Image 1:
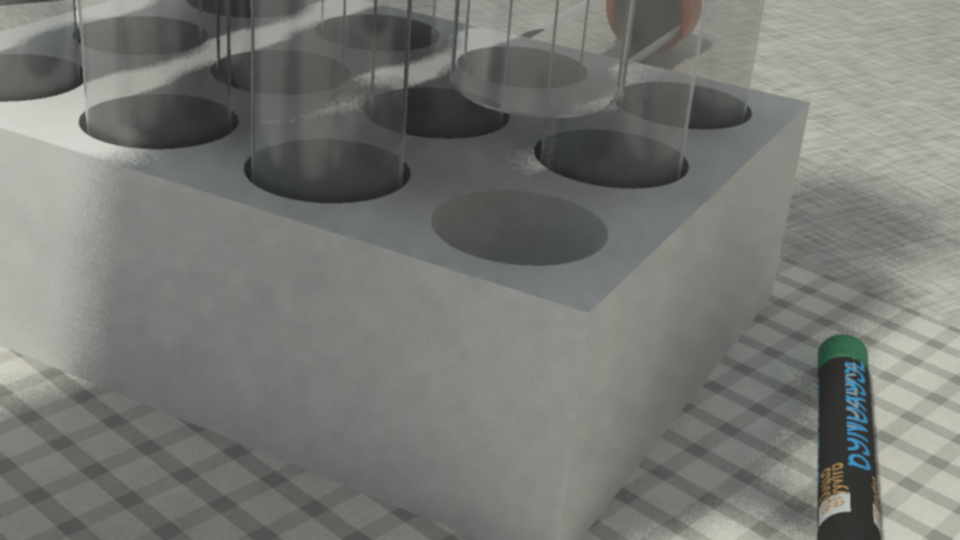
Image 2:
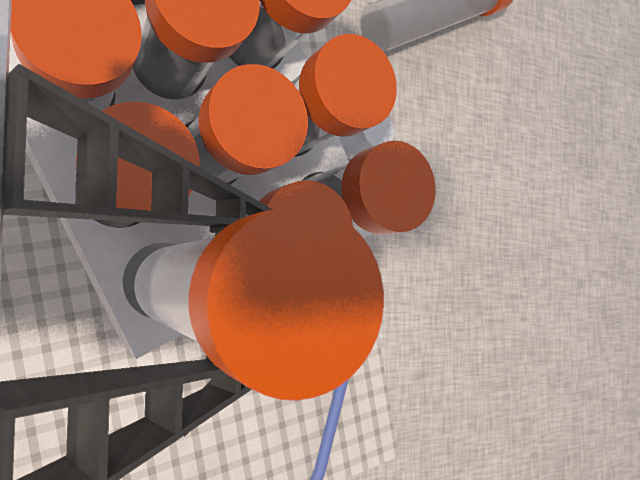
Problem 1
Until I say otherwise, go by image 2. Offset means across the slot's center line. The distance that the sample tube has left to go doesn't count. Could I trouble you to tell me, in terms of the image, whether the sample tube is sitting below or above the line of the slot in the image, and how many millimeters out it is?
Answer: Below, 0.9 mm
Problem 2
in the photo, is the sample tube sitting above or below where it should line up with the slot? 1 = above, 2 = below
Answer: 2
